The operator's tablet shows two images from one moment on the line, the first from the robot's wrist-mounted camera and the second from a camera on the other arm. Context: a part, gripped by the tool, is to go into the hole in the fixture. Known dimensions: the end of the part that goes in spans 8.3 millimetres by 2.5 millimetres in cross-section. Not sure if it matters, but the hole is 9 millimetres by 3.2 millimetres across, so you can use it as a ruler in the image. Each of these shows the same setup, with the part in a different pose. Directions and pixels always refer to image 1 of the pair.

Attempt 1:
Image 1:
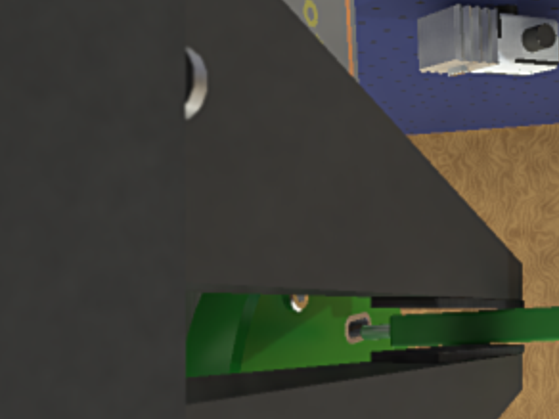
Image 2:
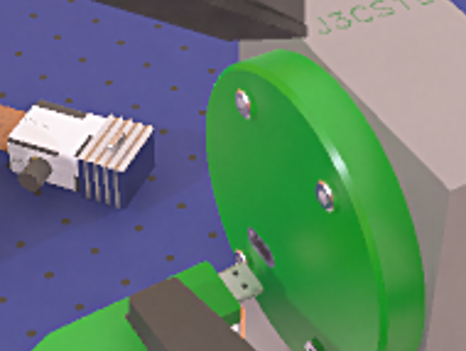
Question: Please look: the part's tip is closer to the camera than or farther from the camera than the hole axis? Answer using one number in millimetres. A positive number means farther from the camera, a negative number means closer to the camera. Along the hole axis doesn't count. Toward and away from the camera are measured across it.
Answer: -7
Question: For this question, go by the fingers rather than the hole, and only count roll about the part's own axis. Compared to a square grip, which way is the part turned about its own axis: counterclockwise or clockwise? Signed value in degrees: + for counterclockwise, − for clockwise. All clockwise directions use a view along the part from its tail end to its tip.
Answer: 0
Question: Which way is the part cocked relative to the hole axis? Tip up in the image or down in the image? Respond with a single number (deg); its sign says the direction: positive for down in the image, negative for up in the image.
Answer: 2
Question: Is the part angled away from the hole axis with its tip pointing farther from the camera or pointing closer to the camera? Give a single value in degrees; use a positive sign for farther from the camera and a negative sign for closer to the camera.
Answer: 2
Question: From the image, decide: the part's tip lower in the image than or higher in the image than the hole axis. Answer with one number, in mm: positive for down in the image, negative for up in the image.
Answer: 1

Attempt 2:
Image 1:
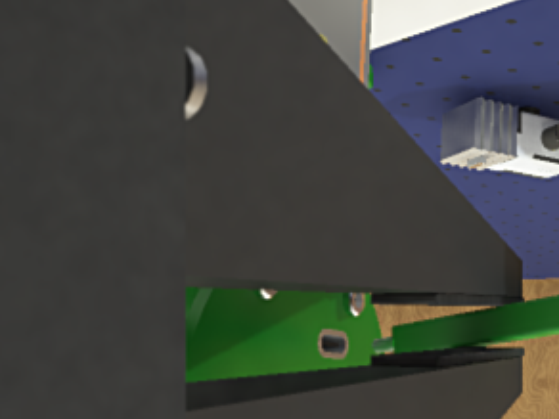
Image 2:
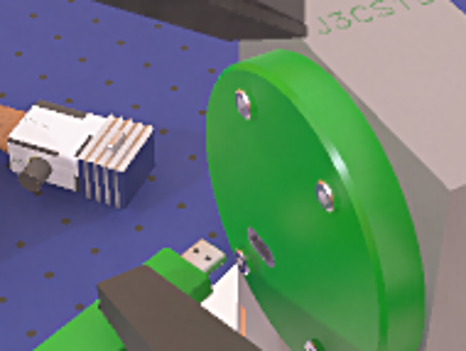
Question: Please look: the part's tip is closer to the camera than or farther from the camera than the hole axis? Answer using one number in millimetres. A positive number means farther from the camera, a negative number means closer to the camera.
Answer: 4
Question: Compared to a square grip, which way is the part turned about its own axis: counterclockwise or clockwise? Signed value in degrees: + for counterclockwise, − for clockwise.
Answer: 1
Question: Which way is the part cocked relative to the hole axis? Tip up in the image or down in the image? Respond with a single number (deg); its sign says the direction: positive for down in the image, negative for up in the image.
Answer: 8
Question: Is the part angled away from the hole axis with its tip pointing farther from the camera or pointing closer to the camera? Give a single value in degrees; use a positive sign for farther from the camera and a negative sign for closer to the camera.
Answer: 14
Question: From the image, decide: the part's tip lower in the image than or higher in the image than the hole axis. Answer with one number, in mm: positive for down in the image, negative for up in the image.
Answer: 0

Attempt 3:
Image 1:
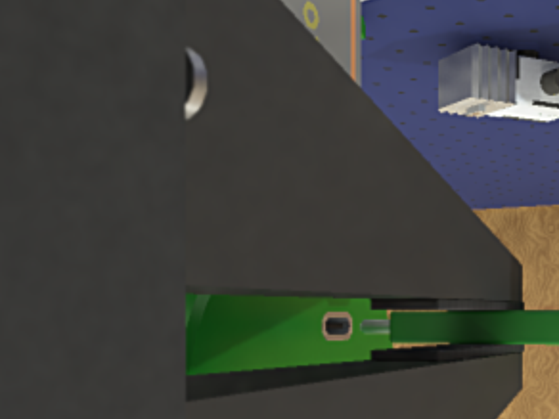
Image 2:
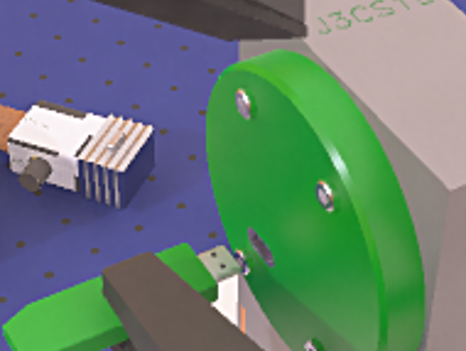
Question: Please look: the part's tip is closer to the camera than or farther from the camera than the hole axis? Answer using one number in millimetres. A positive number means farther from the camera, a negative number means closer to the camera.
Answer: 0
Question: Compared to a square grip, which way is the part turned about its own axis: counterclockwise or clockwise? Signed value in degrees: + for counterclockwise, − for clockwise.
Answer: 0
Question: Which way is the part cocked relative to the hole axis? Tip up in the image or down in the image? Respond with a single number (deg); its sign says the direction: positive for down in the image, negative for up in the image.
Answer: 0
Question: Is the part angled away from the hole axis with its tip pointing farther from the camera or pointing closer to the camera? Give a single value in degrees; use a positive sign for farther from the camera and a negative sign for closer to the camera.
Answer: 0
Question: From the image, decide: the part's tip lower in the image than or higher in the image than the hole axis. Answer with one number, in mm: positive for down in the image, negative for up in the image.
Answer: 0

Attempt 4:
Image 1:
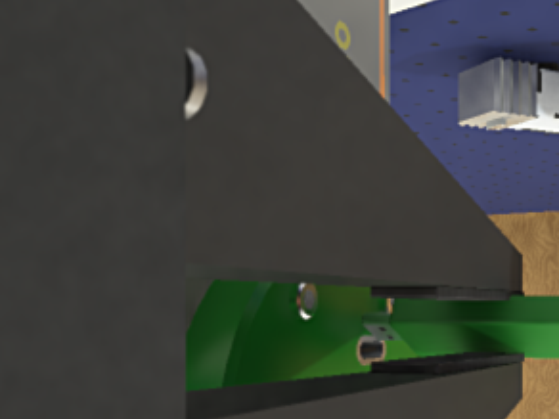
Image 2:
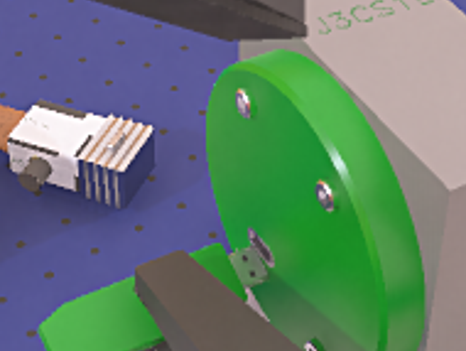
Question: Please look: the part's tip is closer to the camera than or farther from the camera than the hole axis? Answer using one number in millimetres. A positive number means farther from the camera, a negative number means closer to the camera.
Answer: -1
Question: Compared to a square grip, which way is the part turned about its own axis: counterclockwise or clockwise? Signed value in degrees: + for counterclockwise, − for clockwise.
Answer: -27
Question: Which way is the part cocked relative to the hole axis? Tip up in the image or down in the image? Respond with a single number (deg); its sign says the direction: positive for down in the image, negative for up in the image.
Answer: 0
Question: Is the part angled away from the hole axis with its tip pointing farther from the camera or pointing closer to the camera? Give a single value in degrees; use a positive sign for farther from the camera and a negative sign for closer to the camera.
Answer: 0
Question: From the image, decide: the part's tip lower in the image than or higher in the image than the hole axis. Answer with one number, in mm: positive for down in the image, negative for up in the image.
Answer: -4

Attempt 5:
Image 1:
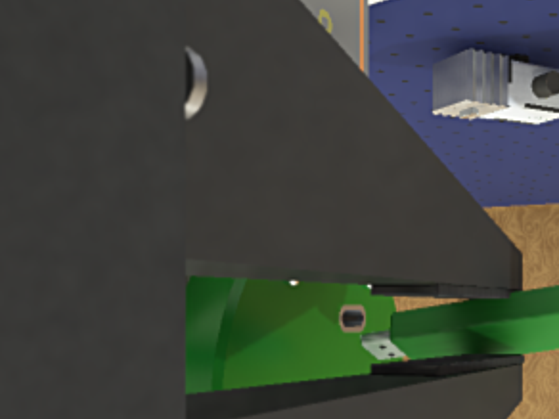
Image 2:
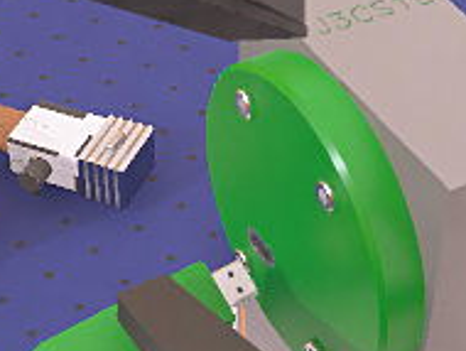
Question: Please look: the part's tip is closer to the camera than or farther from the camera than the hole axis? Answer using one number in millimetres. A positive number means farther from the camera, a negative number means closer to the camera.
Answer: -10
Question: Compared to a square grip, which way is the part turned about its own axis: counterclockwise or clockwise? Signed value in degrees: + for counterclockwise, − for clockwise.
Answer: -25
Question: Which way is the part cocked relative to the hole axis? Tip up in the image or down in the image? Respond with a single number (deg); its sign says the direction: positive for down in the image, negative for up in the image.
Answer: 9
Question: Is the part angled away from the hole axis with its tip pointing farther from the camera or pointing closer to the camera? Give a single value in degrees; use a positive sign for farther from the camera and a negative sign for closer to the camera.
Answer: 0
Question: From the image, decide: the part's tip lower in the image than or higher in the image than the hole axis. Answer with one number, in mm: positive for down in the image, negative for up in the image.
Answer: 5
